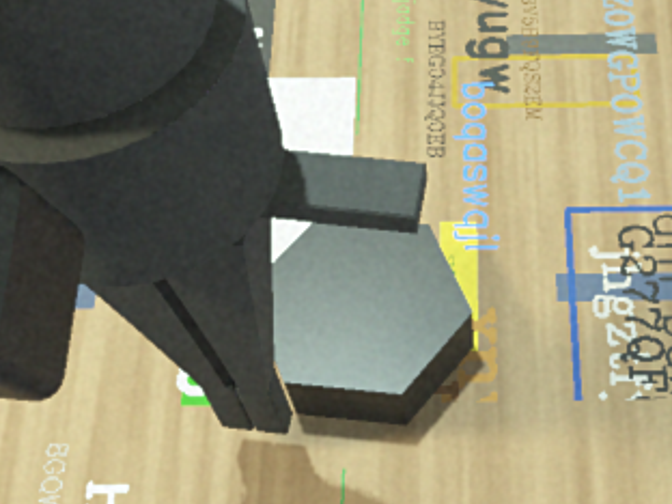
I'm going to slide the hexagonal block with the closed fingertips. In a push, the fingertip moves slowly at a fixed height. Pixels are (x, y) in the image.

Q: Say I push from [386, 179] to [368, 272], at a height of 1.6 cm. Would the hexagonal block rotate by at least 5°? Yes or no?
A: No

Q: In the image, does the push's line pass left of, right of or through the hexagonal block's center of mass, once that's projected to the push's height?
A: Through it

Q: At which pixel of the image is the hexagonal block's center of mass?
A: [362, 319]

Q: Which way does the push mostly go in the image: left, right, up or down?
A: down
